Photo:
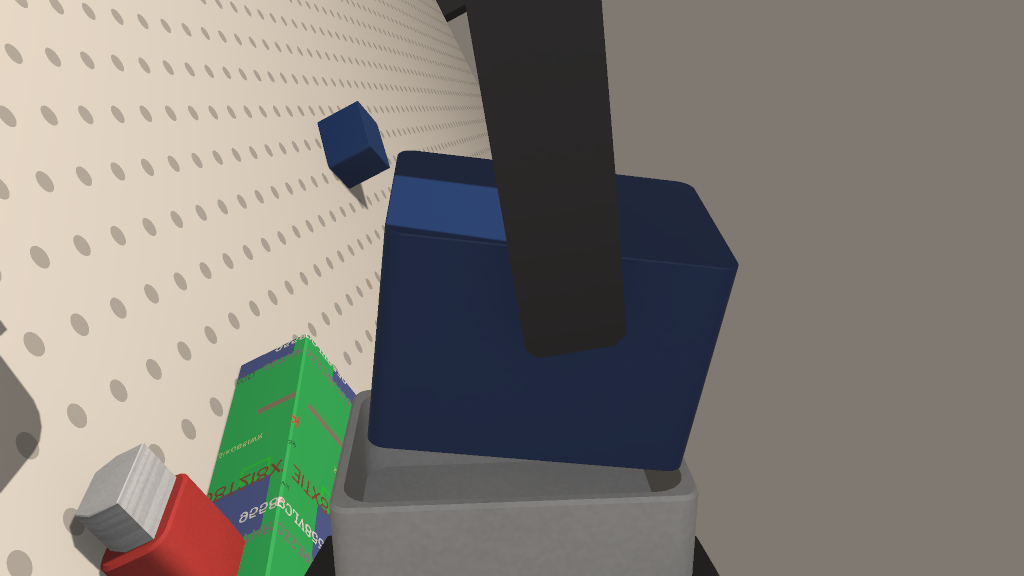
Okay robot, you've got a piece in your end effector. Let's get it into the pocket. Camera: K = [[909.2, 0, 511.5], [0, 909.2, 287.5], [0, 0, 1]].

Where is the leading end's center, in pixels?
[521, 398]
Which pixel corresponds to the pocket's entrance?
[509, 436]
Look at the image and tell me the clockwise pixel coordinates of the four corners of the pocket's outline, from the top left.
[363, 393], [643, 384], [688, 490], [340, 503]
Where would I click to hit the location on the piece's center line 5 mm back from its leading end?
[528, 361]
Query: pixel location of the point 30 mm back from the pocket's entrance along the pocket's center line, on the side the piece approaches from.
[507, 178]
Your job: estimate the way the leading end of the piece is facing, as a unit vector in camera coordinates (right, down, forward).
[-0.14, 0.87, 0.47]
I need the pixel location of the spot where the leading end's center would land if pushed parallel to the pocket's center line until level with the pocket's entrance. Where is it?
[522, 441]
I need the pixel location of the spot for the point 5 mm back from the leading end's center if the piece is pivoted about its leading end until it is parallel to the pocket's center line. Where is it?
[521, 357]
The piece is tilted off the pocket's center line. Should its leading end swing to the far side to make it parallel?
No
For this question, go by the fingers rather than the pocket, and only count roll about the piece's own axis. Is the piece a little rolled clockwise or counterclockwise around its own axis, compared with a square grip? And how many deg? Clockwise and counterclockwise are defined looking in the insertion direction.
Counterclockwise, 1°
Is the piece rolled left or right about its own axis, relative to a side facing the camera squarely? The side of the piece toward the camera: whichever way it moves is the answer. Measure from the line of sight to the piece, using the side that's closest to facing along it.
Right
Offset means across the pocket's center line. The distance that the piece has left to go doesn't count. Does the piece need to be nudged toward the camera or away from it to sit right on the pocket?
Away from it
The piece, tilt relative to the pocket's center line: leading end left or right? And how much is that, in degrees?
Left, 8°
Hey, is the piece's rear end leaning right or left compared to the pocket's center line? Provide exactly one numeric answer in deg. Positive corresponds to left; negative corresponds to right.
-8
